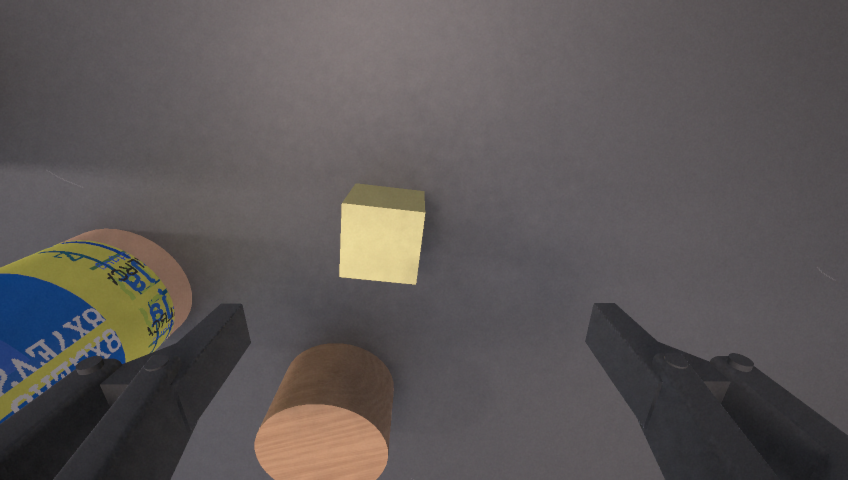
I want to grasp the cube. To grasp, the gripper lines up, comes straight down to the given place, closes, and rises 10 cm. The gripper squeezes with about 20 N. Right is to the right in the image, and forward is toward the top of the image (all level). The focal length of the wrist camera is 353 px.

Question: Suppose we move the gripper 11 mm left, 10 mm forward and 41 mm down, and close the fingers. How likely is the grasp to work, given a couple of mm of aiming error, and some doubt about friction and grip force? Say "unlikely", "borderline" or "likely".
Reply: borderline

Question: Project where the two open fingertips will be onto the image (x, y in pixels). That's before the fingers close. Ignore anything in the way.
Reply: (261, 242) and (523, 242)

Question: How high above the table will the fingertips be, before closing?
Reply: 31 mm

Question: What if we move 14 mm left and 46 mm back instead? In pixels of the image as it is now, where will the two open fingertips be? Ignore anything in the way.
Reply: (232, 429) and (528, 427)

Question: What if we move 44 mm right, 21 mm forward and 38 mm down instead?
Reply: (394, 220) and (668, 220)

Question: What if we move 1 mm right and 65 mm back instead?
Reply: (281, 464) and (560, 462)

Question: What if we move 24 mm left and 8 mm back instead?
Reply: (177, 345) and (512, 343)

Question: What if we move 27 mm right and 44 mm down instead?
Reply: (356, 261) and (605, 261)
